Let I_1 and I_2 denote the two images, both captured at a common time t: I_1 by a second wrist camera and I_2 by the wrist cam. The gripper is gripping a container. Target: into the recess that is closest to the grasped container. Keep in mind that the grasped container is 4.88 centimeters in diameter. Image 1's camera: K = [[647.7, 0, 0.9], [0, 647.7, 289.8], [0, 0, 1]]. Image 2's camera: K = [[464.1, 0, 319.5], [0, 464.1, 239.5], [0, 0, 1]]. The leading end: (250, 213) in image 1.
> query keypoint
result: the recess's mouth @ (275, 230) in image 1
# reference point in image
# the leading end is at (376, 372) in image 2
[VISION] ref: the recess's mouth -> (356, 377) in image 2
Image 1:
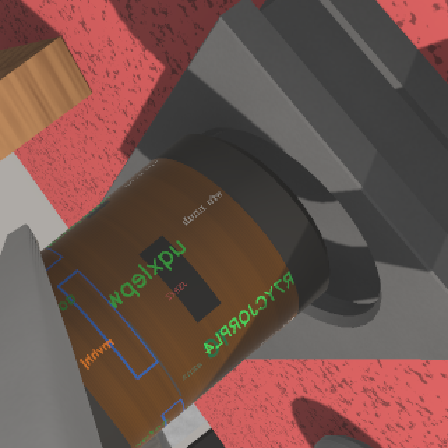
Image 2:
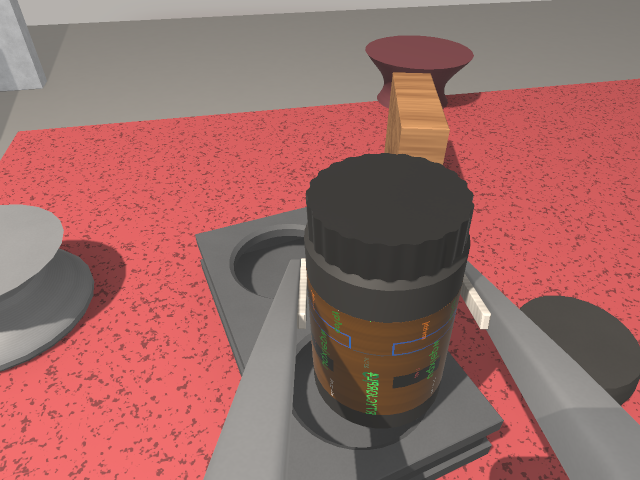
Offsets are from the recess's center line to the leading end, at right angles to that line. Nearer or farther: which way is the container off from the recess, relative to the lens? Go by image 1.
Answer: Nearer

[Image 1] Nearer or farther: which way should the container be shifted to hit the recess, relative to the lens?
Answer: Farther

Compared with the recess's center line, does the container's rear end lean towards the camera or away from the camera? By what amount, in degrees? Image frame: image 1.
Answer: 1° away

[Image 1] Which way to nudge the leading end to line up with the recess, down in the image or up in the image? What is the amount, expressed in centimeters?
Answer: 0.7 cm down

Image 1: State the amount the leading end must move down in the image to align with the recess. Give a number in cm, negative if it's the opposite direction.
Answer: 0.7
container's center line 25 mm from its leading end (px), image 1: (170, 279)
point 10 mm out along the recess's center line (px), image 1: (243, 255)
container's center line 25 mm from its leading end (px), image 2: (379, 331)
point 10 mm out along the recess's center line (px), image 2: (357, 362)
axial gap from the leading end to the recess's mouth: 0.3 cm
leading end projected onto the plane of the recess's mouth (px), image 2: (375, 377)
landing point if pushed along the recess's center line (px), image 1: (261, 204)
